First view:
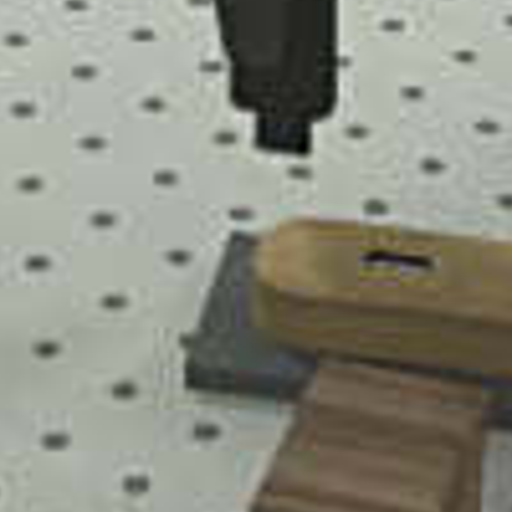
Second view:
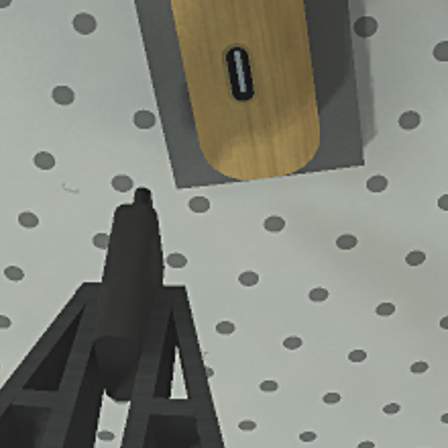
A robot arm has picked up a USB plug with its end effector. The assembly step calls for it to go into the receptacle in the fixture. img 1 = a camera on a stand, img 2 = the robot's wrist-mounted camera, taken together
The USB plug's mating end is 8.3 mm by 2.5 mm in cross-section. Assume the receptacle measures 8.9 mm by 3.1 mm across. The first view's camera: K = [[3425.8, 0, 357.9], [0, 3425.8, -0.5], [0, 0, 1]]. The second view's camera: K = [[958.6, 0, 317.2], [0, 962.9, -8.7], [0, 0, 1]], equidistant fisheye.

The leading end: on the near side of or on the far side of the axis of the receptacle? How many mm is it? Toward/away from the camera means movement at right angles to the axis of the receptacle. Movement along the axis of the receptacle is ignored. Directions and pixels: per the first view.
19.8 mm to the far side

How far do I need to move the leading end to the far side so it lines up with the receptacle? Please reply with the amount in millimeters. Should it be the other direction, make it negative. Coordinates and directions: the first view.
-19.8

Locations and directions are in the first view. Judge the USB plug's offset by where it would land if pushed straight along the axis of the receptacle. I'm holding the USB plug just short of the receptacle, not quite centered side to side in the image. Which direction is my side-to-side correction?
Rightward.

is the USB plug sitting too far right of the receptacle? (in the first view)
no

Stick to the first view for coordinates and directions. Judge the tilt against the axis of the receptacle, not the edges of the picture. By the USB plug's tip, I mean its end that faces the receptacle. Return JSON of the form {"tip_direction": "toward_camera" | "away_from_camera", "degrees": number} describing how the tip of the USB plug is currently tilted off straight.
{"tip_direction": "toward_camera", "degrees": 2.6}

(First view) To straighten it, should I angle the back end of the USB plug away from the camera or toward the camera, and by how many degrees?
Toward the camera, 2.6 degrees
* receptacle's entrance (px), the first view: x=397, y=260
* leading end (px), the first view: x=282, y=150
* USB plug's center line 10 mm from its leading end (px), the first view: x=282, y=87
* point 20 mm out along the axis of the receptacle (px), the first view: x=404, y=134
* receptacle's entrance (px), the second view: x=240, y=74
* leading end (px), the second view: x=145, y=207
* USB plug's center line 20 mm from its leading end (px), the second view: x=130, y=304
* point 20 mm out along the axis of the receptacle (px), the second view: x=242, y=158
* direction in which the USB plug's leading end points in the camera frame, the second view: [-0.04, -0.47, 0.88]
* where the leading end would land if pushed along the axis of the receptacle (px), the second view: x=146, y=193
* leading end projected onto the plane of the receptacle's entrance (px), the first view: x=281, y=170

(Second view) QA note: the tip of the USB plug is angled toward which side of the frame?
Right

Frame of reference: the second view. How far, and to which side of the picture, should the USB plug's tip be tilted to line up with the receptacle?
2.0° to the left
